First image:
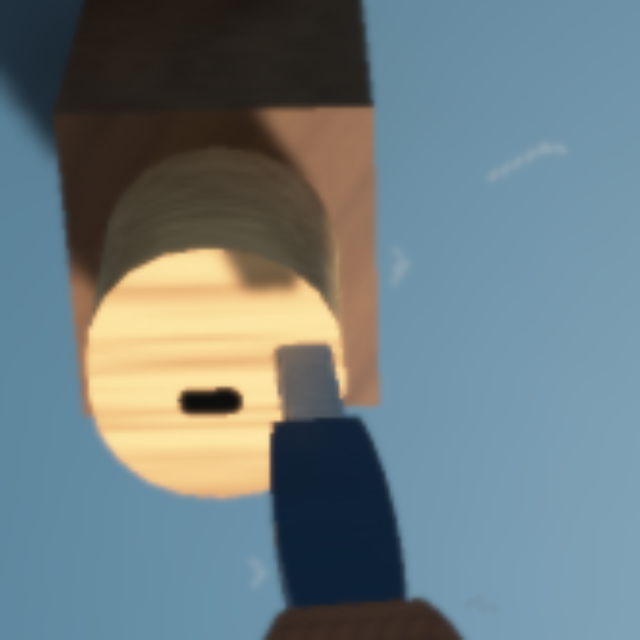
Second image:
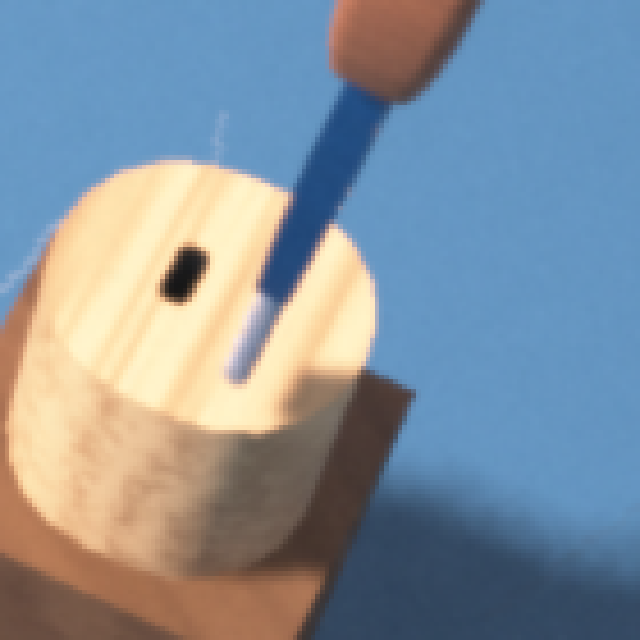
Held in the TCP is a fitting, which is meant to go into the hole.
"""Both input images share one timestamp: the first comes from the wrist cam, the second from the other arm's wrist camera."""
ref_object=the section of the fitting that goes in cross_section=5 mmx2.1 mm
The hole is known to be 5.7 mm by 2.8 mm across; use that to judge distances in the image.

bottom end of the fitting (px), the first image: [302, 354]
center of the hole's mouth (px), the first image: [210, 401]
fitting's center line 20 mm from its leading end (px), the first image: [322, 461]
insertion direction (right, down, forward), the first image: [-0.06, -0.51, 0.86]
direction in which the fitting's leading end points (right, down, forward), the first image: [-0.13, -0.45, 0.88]
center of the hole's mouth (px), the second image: [184, 274]
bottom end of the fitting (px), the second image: [244, 359]
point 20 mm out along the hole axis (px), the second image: [231, 119]
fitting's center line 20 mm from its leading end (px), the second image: [306, 226]
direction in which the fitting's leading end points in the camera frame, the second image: [-0.08, 0.38, 0.92]
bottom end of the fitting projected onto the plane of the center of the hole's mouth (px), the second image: [231, 398]
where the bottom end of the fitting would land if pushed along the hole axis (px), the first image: [301, 324]

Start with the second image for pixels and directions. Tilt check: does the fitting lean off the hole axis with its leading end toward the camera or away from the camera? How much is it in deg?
4° away

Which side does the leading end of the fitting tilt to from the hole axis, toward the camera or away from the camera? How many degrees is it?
4° away

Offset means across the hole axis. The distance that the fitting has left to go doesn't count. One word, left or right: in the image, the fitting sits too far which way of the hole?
right

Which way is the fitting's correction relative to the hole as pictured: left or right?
Left

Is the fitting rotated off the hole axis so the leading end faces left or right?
left

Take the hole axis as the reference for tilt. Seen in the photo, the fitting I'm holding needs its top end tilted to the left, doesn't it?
Yes

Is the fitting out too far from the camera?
No

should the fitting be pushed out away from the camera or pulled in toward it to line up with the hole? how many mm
pushed out away from the camera, 9.3 mm
